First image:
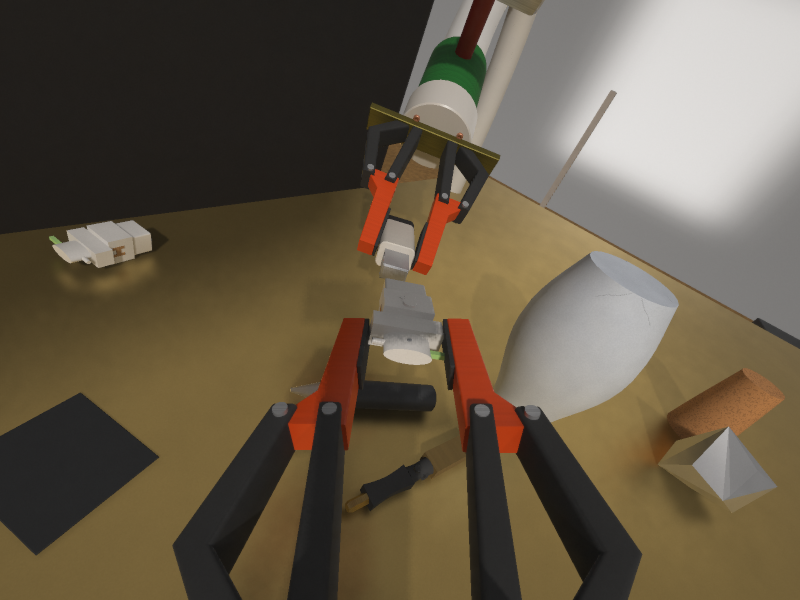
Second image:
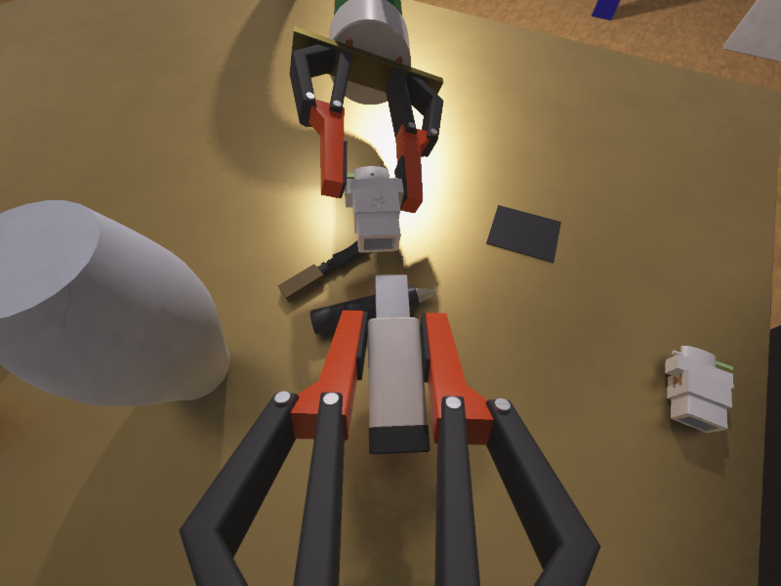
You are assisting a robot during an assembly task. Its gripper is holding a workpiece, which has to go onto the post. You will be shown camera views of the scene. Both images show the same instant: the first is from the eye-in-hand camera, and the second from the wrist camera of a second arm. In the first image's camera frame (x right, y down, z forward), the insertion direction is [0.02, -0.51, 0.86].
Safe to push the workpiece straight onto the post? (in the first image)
No. Tilt the workpiece's back end 4° to the left, pivoting on its leading end. Twist it 3° clockwise, as seen from its back end. Shift the workpiece 4.8 mm to the left and 1.1 mm nearer to the camera. Then push it straight on.
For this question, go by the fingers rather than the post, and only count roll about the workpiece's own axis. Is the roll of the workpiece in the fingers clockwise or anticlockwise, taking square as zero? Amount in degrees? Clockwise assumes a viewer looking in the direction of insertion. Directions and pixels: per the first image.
Clockwise, 14°
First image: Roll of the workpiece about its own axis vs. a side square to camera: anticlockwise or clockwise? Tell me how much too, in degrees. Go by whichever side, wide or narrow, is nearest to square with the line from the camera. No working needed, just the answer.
Clockwise, 19°
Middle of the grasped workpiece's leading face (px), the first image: (401, 294)
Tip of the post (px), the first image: (393, 274)
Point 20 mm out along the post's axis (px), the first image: (392, 292)
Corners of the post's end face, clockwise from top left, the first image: (383, 264), (408, 271), (403, 284), (379, 278)
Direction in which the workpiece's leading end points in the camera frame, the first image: [-0.05, -0.53, 0.85]
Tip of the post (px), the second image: (390, 278)
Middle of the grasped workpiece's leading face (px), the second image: (379, 244)
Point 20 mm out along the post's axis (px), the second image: (389, 243)
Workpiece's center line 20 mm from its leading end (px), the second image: (375, 212)
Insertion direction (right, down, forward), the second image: [0.04, 0.91, -0.42]
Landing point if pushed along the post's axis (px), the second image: (380, 278)
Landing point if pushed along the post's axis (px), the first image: (402, 276)
